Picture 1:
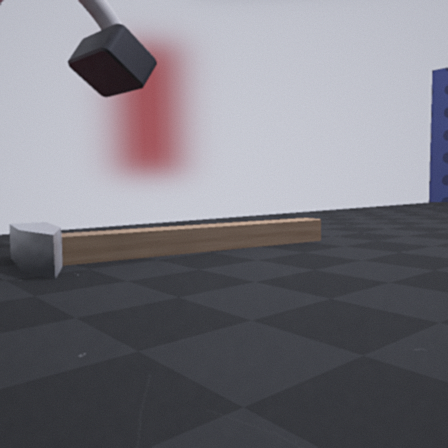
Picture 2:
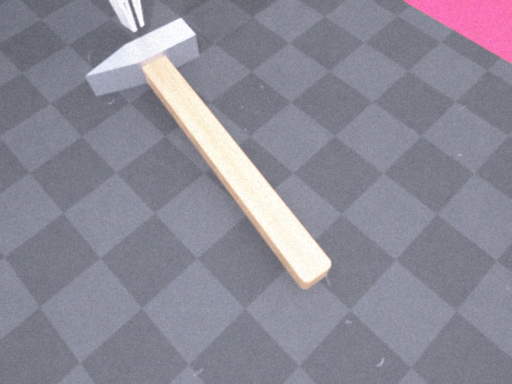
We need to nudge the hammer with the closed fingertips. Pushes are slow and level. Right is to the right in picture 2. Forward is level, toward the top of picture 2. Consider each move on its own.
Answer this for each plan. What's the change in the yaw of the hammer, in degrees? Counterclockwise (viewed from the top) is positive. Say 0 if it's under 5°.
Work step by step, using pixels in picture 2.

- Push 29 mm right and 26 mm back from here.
Center of mass: (160, 68)
Path: (133, 24) to (166, 47)
Looking along the push, its line passes 15 mm left of the center of mass.
Pushing on the left turns it clockwise.
Answer: -9

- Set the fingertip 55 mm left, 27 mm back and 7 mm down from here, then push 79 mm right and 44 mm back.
Center of mass: (160, 68)
Path: (60, 57) to (155, 99)
Looking along the push, its line passes 26 mm right of the center of mass.
Pushing on the right turns it counterclockwise.
Answer: 50

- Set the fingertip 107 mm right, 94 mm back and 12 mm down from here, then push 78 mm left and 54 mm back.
Center of mass: (160, 68)
Path: (269, 128) to (151, 198)
Looking along the push, its line passes 89 mm left of the center of mass.
Pushing on the left turns it clockwise.
Answer: -38
